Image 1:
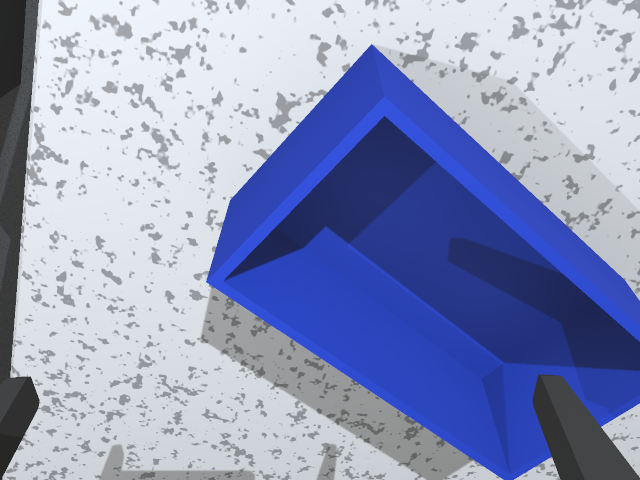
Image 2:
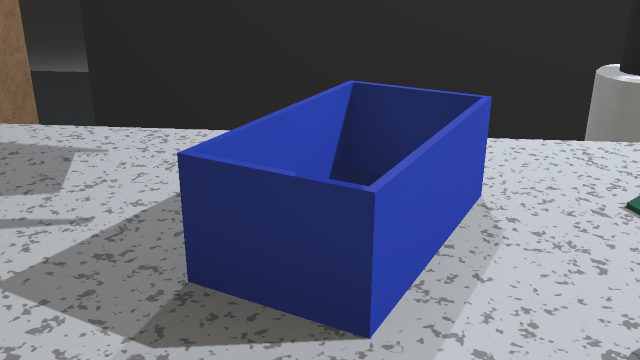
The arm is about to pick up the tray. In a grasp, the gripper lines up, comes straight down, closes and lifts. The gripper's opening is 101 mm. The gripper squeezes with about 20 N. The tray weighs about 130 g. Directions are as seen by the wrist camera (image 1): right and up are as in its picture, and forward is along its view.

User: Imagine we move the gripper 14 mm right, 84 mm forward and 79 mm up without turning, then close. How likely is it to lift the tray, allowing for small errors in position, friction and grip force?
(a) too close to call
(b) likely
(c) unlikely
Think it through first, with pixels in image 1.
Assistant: Open fingertips: (190, 96) and (487, 92)
Their height above the table: 21 mm
Way in: clear.
The fingers overlap it by 37 mm from their tips.
They meet a corner or a slope.
That's too steep for friction to hold.
Answer: c

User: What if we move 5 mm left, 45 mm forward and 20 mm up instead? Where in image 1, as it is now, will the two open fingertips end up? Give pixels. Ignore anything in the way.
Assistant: (93, 277) and (459, 275)

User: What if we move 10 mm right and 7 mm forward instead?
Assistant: (95, 380) and (568, 379)

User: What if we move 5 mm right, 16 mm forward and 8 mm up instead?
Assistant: (91, 336) and (533, 333)
